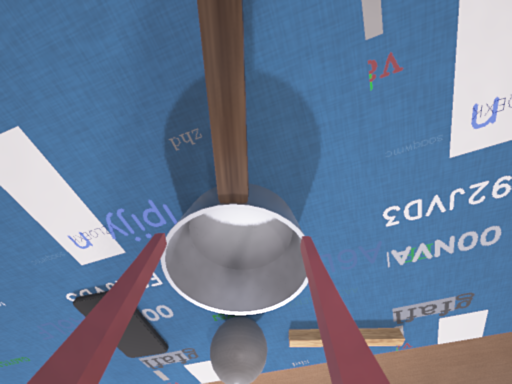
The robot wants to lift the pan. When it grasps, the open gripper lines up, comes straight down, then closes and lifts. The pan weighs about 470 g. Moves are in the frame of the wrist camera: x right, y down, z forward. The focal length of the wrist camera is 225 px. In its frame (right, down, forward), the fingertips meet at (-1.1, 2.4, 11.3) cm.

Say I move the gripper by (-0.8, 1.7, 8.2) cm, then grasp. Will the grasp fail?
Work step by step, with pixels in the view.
Open fingertips: (195, 238) and (273, 240)
Their height above the table: 3.8 cm
Way in: clear.
Between the pads: nothing. They close 2.2 cm to the side of it.
Answer: Yes

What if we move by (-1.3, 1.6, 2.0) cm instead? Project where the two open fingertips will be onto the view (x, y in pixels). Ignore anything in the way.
(158, 258) and (273, 260)

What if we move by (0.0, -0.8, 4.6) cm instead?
(191, 214) and (288, 216)

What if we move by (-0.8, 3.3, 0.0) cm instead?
(150, 305) and (285, 307)

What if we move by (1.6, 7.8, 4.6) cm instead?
(215, 334) and (310, 336)
